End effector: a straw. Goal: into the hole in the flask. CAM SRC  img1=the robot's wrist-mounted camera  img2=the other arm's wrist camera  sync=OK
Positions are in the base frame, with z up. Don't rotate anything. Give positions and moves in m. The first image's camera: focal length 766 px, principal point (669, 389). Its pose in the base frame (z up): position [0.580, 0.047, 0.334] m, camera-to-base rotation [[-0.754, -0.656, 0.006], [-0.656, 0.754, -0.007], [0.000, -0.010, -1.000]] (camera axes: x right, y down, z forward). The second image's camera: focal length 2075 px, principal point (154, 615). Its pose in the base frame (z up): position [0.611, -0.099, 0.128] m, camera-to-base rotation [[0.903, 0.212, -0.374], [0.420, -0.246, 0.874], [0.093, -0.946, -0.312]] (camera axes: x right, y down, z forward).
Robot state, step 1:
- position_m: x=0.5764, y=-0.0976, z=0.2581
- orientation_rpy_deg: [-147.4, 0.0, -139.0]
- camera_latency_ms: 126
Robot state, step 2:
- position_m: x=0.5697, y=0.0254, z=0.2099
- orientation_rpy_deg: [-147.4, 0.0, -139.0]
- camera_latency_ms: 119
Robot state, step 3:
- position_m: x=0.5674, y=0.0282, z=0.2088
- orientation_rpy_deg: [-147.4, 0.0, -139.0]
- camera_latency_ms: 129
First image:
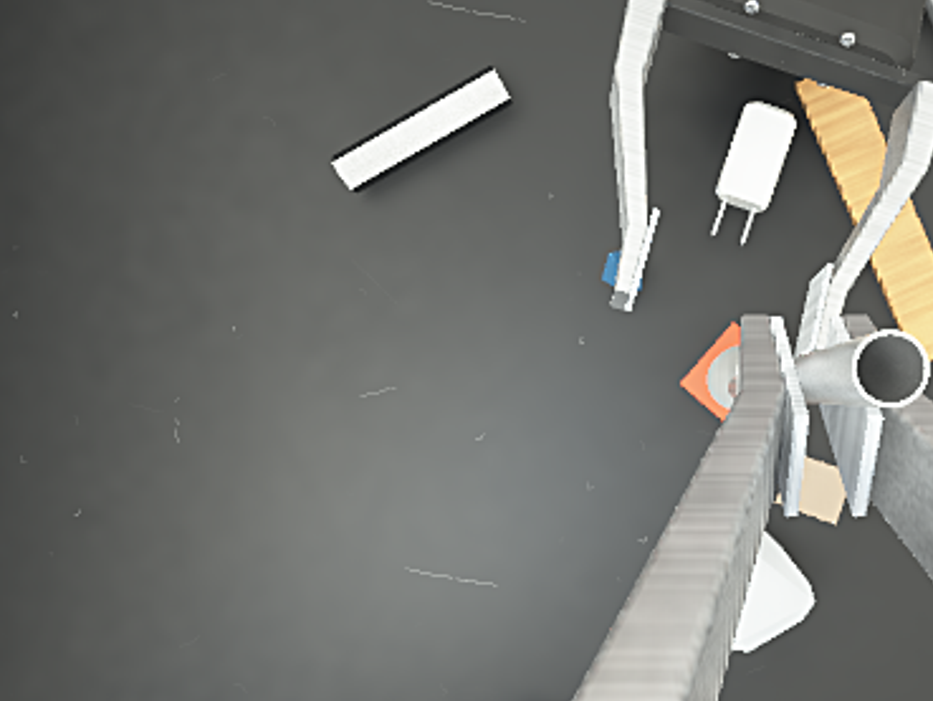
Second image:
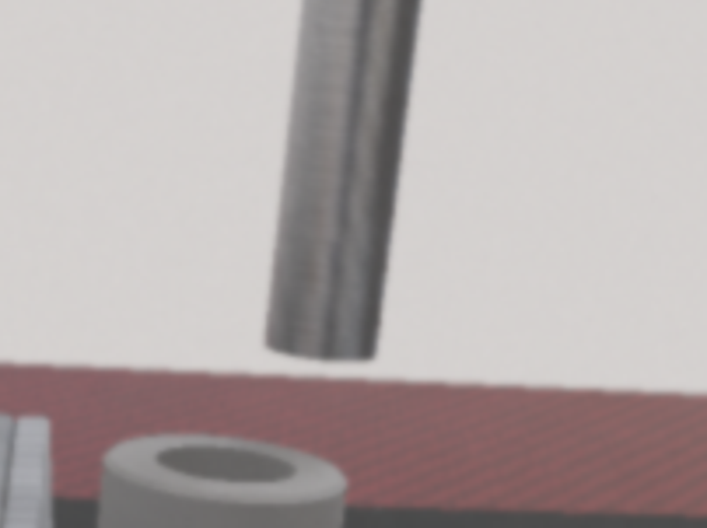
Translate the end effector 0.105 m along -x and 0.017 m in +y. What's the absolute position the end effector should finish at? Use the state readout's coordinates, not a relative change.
x=0.4624, y=0.0452, z=0.2088

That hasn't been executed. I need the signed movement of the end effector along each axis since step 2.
x=-0.0023, y=0.0028, z=-0.0011
